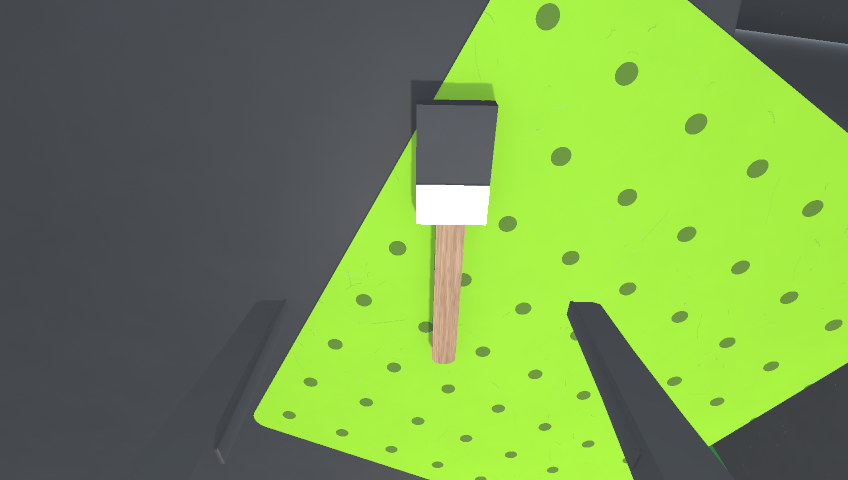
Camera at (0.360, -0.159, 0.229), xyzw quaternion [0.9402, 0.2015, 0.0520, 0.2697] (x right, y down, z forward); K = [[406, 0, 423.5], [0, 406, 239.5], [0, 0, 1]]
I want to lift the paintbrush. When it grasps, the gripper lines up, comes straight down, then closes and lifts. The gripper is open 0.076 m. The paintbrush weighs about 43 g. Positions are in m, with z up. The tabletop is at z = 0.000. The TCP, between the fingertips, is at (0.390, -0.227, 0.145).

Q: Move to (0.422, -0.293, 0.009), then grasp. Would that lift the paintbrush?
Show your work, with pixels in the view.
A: Open fingertips: (372, 253) and (489, 254)
Their height above the table: 0.009 m
Way in: clear.
The fingers overlap it by 0.003 m from their tips.
Width at the pads: 0.018 m
Once gripped, the pads press on it about 5° from head-on.
Weight: about 43 g
Center of mass: (449, 229), 0.017 m horizontally from the middle of where it's gripped
The pads can hold that.
Answer: Yes.
